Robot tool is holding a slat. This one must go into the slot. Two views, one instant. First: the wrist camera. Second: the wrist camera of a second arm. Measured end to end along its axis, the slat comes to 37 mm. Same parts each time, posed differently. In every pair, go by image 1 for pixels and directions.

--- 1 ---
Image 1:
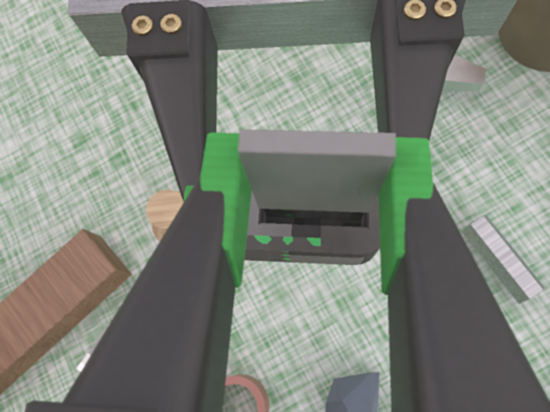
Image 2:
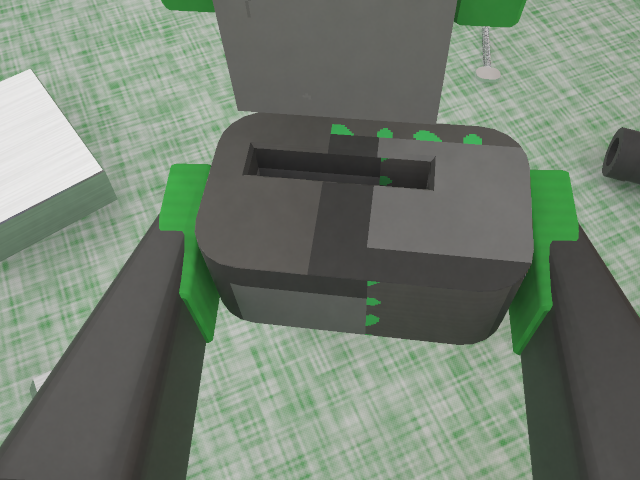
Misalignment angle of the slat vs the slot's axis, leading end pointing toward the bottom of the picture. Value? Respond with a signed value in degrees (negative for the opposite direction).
0.0
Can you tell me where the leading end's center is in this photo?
[314, 202]
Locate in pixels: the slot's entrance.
[313, 214]
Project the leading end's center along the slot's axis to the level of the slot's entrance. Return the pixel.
[313, 214]

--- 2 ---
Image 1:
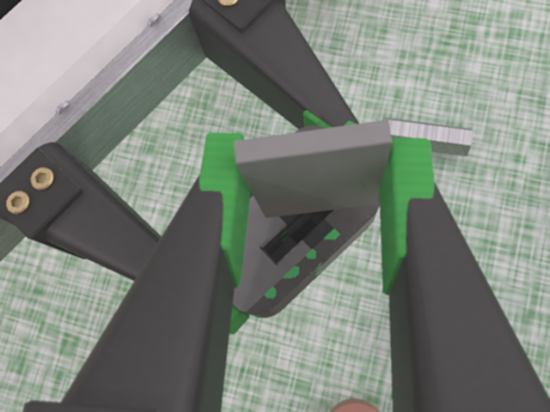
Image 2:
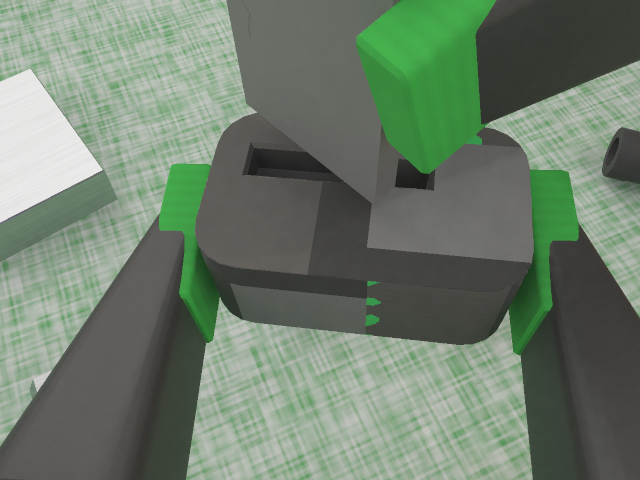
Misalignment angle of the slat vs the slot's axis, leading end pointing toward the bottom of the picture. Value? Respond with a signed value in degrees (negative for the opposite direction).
0.4
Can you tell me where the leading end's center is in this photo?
[319, 202]
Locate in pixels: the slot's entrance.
[310, 216]
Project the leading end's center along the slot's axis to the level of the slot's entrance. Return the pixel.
[319, 207]

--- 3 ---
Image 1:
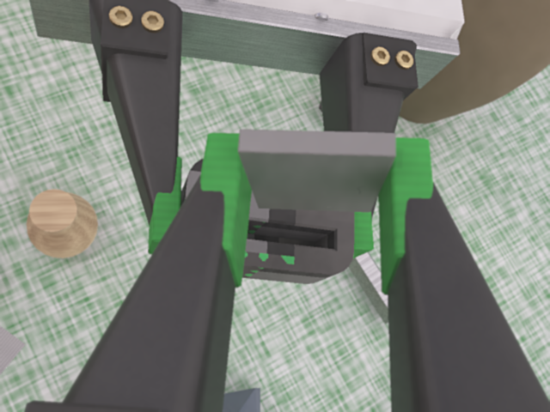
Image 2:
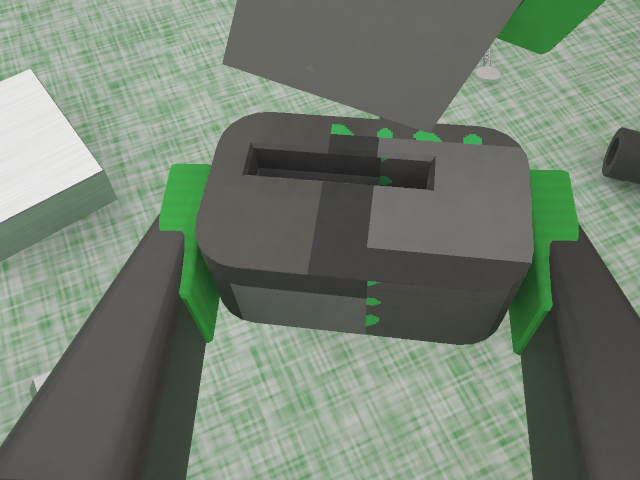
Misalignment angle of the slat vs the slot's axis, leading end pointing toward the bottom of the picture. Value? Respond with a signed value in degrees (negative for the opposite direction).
-1.7
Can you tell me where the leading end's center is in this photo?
[314, 202]
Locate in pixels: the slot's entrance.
[287, 233]
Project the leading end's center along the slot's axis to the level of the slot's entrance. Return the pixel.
[289, 221]

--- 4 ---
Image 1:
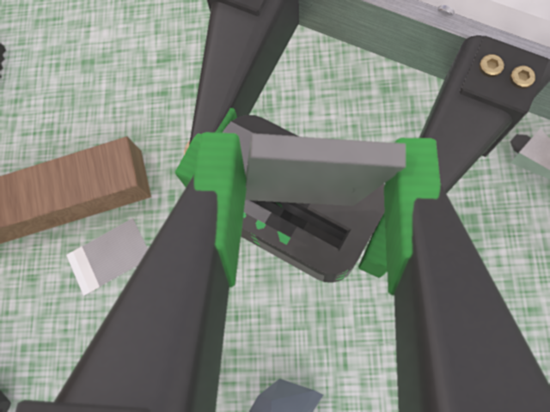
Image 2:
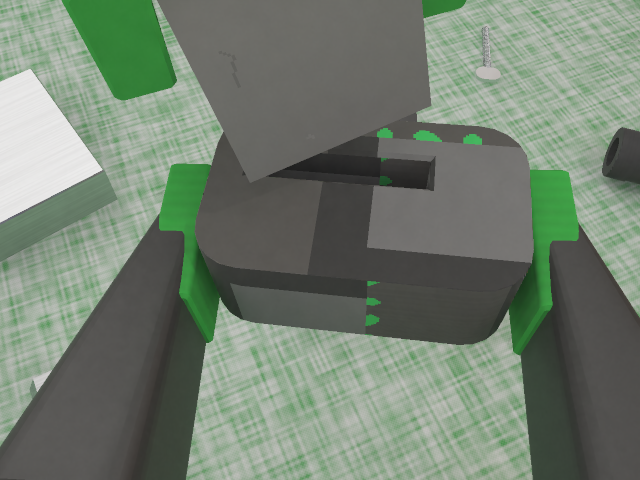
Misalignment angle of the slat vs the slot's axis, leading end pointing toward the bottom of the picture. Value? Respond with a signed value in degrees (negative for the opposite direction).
-4.9
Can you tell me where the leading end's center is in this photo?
[299, 194]
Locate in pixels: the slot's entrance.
[295, 213]
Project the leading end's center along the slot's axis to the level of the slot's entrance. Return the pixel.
[299, 205]

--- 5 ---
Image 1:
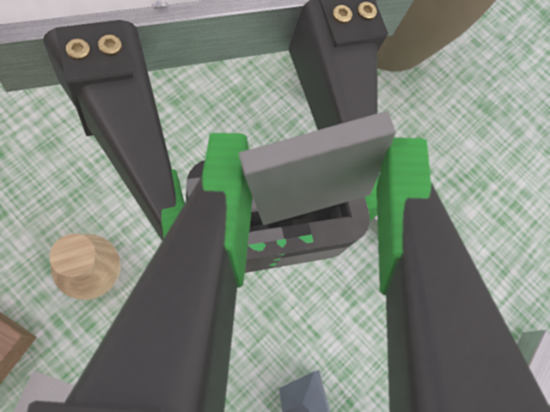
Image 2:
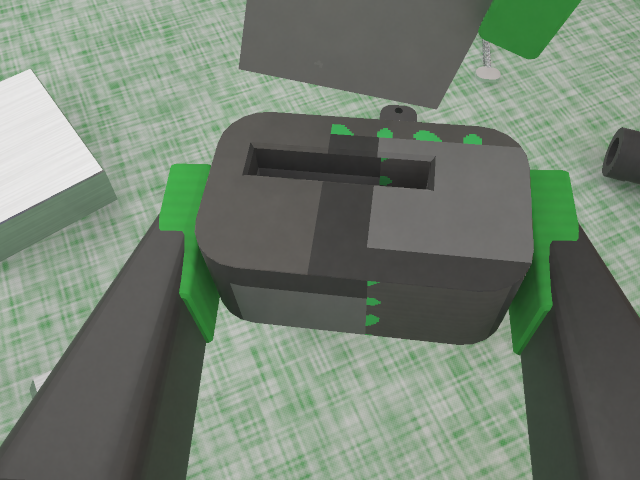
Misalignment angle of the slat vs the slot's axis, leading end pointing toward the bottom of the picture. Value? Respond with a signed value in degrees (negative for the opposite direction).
-3.8
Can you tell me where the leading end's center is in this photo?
[314, 202]
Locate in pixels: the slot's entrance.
[299, 213]
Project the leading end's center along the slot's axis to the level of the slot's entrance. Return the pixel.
[299, 221]
